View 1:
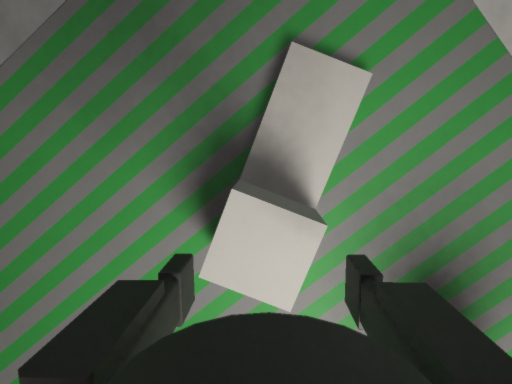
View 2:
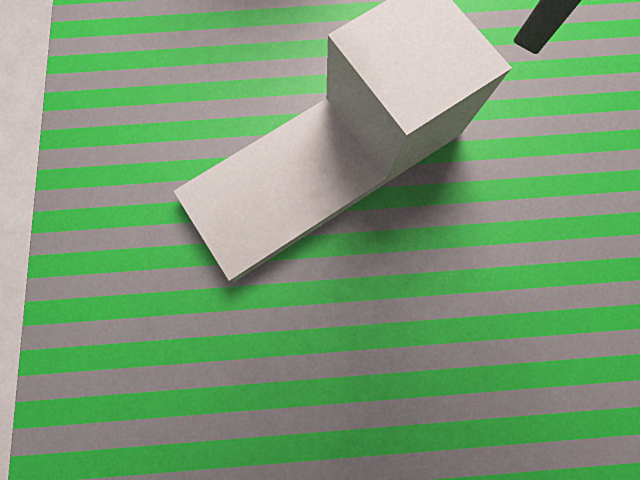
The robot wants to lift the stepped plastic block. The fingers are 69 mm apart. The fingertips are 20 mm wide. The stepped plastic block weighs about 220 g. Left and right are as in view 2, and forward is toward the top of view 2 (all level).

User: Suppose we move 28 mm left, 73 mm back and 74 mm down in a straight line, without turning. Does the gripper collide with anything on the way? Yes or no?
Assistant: No
